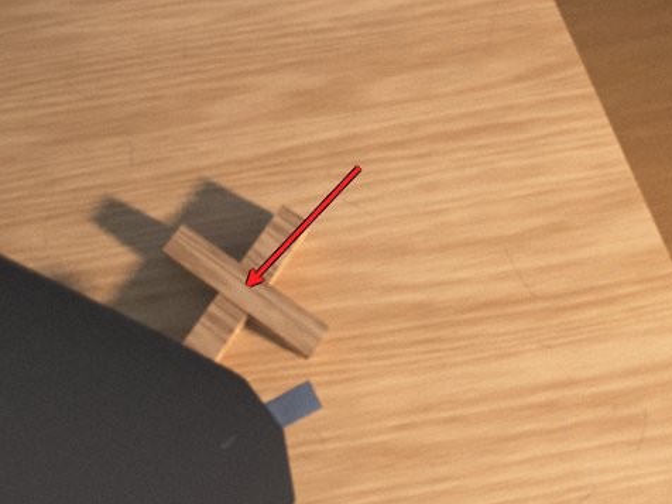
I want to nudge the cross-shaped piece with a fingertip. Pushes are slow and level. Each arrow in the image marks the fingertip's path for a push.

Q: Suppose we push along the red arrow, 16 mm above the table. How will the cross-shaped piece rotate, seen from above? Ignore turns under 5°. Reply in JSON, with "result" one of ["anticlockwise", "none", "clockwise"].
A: {"result": "none"}
